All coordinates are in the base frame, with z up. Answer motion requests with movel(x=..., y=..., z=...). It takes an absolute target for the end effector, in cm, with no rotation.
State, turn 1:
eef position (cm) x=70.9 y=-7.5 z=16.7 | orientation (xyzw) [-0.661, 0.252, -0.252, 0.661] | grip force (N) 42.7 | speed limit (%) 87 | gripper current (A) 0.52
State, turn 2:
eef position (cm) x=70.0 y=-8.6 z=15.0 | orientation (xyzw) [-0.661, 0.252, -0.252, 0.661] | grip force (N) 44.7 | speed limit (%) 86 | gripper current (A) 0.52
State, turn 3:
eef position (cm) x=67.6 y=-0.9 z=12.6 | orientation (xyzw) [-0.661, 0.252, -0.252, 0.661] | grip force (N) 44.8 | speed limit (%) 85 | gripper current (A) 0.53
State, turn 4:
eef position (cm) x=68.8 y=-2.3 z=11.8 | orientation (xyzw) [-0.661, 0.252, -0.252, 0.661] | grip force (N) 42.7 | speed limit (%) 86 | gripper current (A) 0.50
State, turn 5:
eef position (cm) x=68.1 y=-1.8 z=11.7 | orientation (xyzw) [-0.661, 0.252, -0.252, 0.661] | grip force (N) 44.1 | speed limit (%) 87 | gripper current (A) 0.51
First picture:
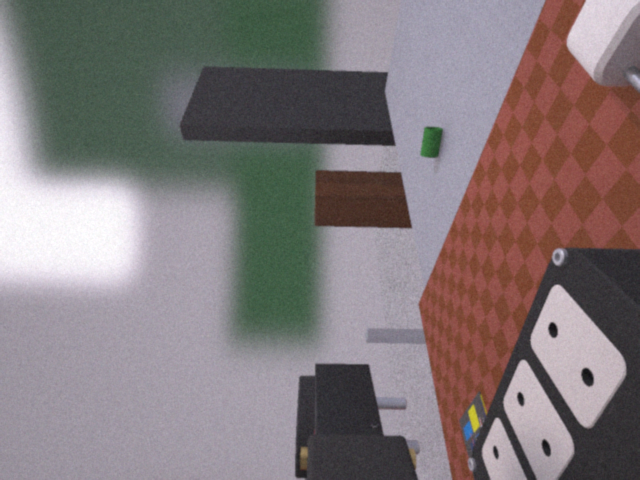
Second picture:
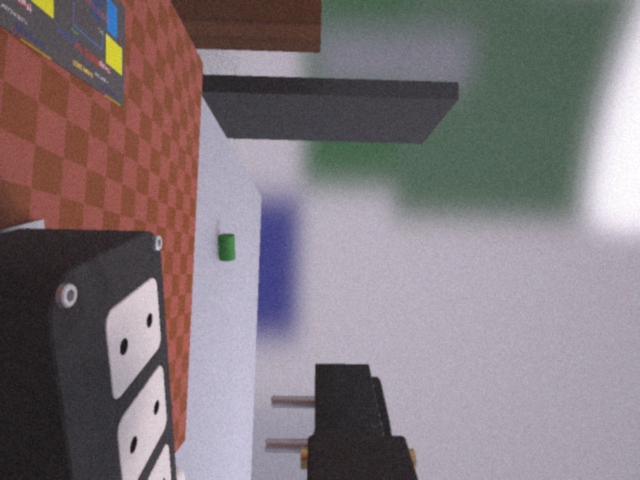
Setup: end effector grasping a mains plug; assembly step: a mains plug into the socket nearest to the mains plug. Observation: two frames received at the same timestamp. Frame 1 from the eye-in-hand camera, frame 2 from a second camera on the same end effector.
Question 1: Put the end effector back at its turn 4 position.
movel(x=68.8, y=-2.3, z=11.8)
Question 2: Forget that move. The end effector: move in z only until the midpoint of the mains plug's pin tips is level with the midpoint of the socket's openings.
movel(x=68.1, y=-1.8, z=7.3)
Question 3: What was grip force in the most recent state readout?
44.1 N
